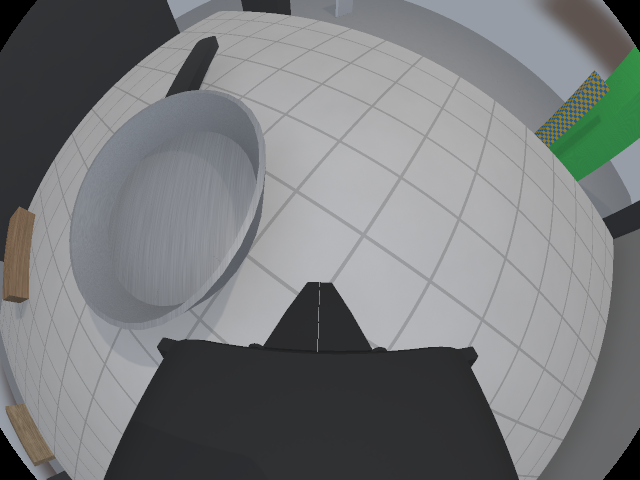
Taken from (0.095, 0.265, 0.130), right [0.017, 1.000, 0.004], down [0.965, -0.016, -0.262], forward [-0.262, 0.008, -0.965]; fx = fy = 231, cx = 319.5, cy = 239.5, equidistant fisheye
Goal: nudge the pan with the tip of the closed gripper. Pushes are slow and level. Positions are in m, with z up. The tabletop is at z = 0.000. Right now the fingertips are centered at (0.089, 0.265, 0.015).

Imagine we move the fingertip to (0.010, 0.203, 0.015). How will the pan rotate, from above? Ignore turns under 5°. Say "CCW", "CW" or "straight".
CCW

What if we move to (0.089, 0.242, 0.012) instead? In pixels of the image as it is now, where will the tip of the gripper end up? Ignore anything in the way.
(274, 288)

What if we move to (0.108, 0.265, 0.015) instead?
(320, 325)

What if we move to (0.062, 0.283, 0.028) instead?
(357, 226)

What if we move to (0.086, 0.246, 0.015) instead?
(280, 281)
